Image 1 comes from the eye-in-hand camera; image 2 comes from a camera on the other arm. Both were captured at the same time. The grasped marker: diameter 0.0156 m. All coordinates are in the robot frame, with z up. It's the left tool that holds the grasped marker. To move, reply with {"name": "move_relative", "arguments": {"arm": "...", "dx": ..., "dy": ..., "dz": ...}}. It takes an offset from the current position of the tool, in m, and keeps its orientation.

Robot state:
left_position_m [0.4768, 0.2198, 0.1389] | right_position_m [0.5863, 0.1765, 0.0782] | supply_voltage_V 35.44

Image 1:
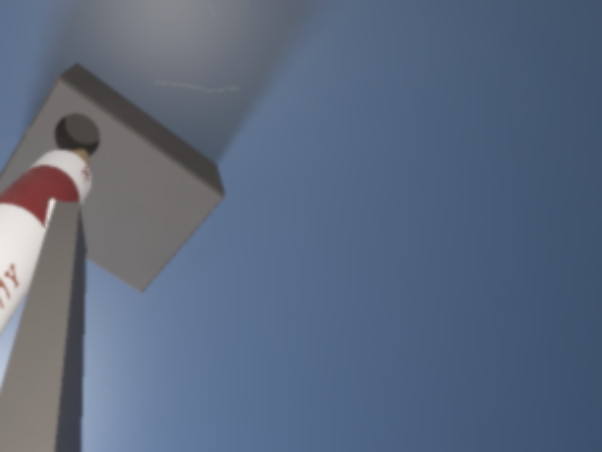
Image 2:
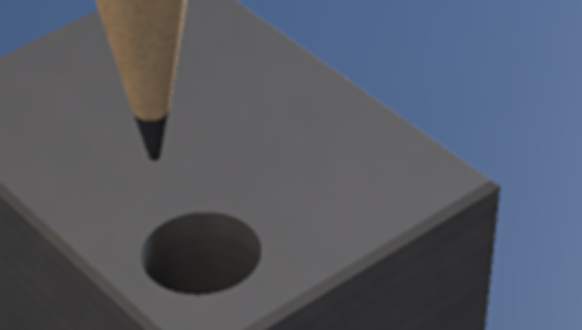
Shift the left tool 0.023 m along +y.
{"name": "move_relative", "arguments": {"arm": "left", "dx": 0.0000, "dy": 0.0230, "dz": 0.0000}}
